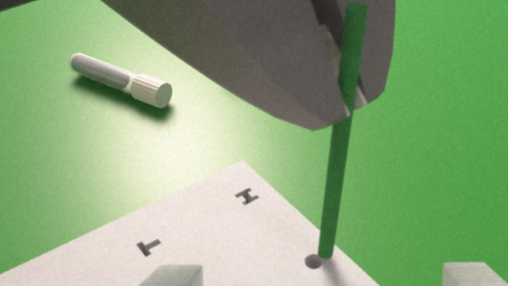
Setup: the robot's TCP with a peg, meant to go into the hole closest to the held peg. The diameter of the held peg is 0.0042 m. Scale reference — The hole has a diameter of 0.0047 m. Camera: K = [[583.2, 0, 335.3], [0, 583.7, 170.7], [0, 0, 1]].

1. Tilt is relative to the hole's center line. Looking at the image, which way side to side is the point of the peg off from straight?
Left

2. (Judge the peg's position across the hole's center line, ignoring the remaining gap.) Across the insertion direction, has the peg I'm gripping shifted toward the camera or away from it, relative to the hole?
It has shifted away from the camera.

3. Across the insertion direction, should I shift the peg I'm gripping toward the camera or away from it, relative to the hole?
I should shift it toward the camera.

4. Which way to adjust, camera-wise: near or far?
Near.

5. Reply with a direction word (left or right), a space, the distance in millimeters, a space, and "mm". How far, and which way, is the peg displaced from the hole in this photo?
right 2.9 mm

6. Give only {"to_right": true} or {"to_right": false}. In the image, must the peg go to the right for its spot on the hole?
{"to_right": false}

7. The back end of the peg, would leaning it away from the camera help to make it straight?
No
